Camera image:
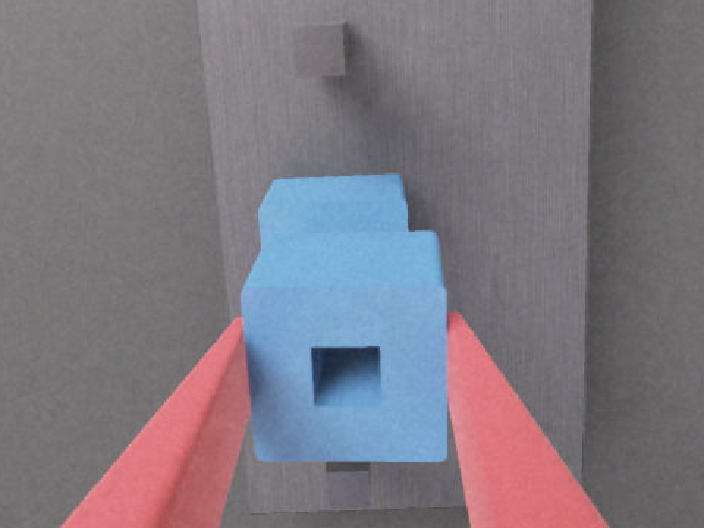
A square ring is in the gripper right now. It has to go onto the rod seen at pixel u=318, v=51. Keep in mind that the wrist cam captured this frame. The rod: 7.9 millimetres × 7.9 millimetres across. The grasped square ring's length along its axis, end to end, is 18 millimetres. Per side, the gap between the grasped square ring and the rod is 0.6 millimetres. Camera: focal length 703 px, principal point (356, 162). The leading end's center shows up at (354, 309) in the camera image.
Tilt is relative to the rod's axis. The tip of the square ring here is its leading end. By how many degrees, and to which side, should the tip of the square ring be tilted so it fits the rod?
2° to the left

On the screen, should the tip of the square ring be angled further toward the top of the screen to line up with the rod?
No

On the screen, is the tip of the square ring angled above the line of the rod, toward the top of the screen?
Yes

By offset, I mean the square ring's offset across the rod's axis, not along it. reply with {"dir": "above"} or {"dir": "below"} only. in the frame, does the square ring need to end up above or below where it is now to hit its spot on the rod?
{"dir": "above"}

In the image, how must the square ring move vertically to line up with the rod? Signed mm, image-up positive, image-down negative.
+39.4 mm

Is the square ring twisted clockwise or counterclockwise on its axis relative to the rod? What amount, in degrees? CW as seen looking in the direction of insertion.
clockwise, 1 degree

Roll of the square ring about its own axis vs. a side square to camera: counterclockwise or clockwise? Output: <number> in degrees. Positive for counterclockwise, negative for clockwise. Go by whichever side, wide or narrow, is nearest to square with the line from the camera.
9

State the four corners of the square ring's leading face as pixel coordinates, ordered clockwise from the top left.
(265, 233), (438, 230), (439, 382), (277, 383)

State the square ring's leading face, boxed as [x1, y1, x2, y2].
[265, 230, 439, 383]

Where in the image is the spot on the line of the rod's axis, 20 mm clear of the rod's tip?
(307, 63)

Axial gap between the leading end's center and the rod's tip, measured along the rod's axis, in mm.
Can't tell exactly from nearly end-on: probably 7 to 19 mm. A side view would help.

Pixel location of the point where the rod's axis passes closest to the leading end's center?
(314, 56)

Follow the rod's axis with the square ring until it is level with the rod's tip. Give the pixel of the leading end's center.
(356, 285)
